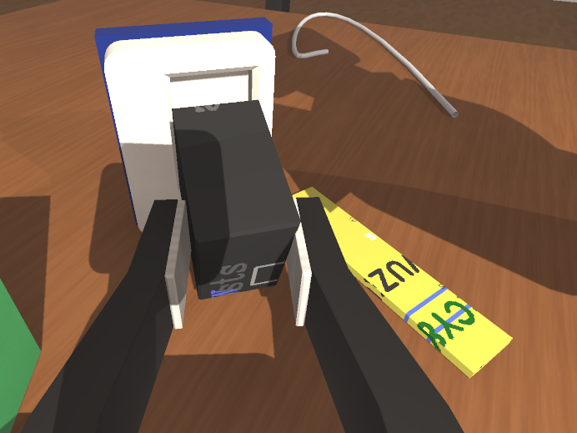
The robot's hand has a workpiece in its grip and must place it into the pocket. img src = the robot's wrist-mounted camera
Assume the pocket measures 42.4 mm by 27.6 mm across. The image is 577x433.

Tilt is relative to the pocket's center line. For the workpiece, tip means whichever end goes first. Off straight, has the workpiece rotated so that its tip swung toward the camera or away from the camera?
Toward the camera
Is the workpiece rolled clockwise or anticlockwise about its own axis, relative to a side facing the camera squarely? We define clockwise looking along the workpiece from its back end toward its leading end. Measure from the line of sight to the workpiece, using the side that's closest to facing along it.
clockwise
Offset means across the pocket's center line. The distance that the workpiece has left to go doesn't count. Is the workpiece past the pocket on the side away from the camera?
No
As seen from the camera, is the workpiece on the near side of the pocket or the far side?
near
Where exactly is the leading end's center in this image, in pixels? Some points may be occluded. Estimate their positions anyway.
(214, 147)
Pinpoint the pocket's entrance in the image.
(215, 133)
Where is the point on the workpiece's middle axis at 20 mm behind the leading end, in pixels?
(226, 195)
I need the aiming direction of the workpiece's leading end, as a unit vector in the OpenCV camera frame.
[-0.22, -0.82, 0.53]
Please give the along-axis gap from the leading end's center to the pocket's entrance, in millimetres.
9.8 mm
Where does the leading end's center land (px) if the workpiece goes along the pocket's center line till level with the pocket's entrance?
(209, 133)
